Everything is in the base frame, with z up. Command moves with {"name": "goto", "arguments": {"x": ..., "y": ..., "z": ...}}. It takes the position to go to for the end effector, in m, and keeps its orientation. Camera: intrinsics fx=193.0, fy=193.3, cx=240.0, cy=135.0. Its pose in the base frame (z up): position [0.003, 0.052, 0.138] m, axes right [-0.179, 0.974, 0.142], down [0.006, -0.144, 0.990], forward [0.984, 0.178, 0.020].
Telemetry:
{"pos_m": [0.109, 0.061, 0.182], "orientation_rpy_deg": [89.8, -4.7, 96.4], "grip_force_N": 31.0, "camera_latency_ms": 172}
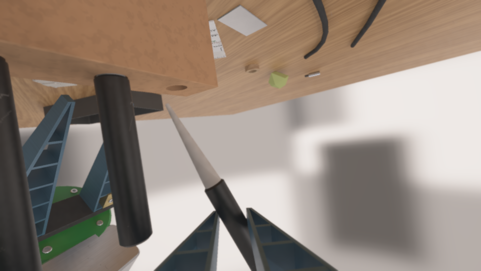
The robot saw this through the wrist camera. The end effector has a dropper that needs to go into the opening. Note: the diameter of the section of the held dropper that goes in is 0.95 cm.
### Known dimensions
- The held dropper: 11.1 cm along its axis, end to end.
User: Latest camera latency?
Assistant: 172 ms
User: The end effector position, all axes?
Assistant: [0.109, 0.061, 0.182]
